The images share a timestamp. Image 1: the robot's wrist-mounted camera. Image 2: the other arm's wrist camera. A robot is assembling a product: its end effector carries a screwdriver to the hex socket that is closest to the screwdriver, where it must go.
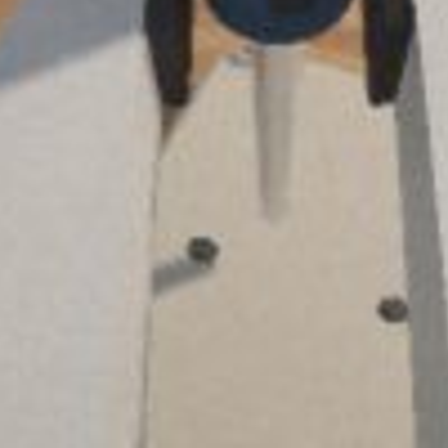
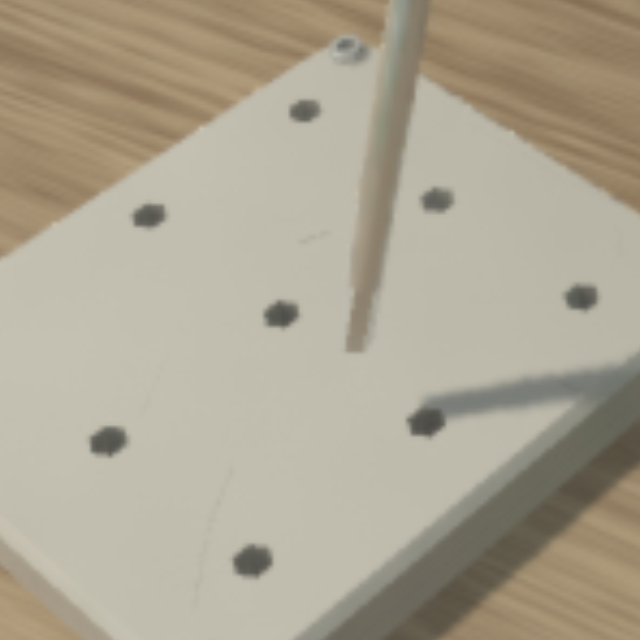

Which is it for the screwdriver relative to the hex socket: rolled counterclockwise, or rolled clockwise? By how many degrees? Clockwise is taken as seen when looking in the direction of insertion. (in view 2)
Hard to tell from this view: probably between 3° clockwise and 33° counterclockwise. I'd look again from closer, or from another side.

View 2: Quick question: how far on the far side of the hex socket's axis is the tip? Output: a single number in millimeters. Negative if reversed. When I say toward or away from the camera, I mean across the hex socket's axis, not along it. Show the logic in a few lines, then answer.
View 2: tip at (352, 343), hex socket at (426, 422)
View 1: tip at (274, 209), hex socket at (202, 249)
Let g be the gap along the axis, d the offset away from view 2's camera, and s the offset to the right in view 2
s ≈ -7.6 mm
In view 2 it looks 11.6 mm out along the axis: 0.65 g + 0.76 d + 0.02 s = 11.6
In view 1 it looks 7.9 mm out along the axis: 0.52 g - 0.63 d - 0.57 s = 7.9
Solving: g = 12.6 mm, d = 4.7 mm
=> 4.7

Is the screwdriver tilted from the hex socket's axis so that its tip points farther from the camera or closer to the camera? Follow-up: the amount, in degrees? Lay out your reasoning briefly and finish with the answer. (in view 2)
If it were straight, the screwdriver would be seen about 43° from end-on
It's seen about 54° from end-on
Its tail end leans 54 - 43 = 11° farther from the camera, so its tip points closer to the camera
=> Closer, 11°
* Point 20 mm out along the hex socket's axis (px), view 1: (216, 180)
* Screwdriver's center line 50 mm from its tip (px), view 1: (277, 80)
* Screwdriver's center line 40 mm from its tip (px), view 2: (397, 75)
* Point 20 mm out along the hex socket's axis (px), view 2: (409, 320)
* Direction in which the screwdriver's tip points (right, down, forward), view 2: [-0.23, 0.82, 0.53]
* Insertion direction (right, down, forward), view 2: [0.00, 0.69, 0.72]
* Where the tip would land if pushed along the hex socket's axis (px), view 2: (365, 406)
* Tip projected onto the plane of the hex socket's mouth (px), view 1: (263, 251)
